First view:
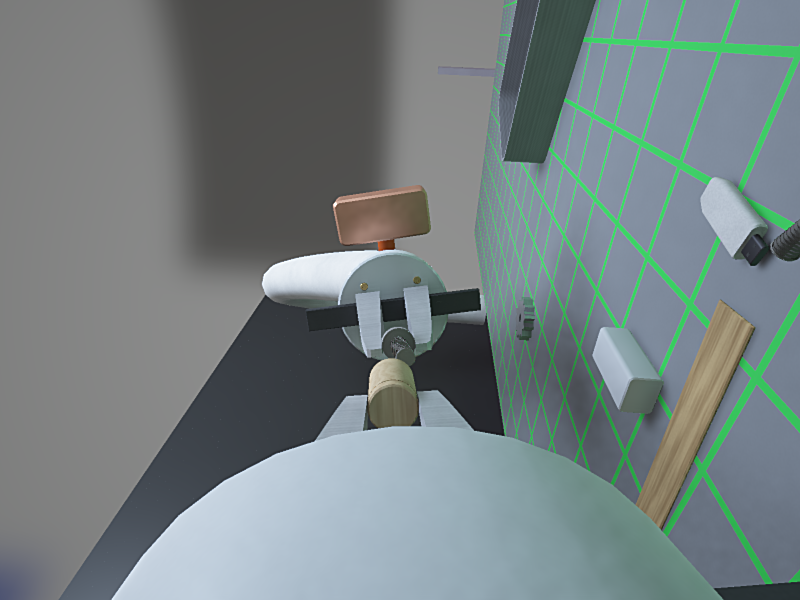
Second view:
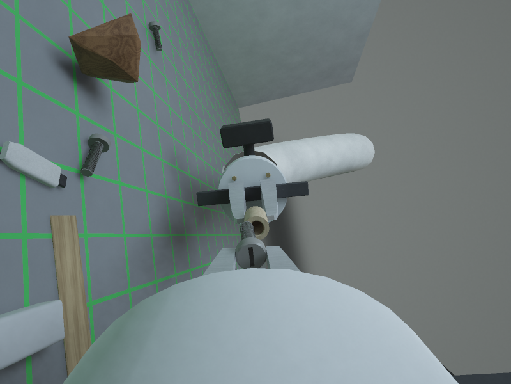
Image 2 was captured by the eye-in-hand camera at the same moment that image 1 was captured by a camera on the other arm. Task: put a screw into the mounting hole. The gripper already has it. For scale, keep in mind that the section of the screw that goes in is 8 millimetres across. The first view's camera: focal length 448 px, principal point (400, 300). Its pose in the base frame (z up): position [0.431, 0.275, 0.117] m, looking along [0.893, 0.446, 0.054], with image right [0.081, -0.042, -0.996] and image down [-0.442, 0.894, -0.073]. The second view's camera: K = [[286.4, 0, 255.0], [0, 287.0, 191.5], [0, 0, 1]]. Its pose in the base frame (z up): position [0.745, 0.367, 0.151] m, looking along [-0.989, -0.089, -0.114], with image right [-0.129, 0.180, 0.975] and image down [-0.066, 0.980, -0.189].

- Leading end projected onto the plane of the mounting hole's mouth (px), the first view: (406, 366)
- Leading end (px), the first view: (405, 357)
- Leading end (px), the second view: (246, 227)

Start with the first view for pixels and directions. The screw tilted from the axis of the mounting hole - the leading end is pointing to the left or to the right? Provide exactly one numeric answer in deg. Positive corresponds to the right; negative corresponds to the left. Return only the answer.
3.7

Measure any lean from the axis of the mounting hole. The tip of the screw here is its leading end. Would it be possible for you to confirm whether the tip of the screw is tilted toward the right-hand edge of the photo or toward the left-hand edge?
It is tilted toward the right-hand edge.

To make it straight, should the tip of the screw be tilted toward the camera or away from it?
The tip should be tilted 5.7° away from the camera.

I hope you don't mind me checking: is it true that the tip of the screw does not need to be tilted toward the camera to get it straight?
Yes

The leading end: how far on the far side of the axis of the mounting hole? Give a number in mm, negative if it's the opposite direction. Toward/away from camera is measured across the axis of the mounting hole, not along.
-4.4

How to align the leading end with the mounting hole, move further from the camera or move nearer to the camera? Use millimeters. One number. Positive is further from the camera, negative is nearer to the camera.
4.4
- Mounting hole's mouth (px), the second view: (256, 228)
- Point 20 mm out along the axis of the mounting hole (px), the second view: (257, 239)
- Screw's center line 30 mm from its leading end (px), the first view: (398, 344)
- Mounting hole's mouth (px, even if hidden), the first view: (391, 379)
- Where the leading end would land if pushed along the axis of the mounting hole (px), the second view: (246, 222)
